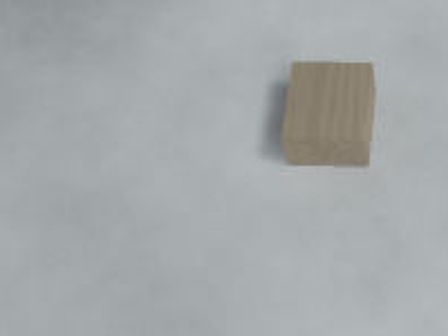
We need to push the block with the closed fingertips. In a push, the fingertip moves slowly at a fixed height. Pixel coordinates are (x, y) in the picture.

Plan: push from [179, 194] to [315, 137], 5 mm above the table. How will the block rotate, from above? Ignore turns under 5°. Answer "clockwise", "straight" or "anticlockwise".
anticlockwise
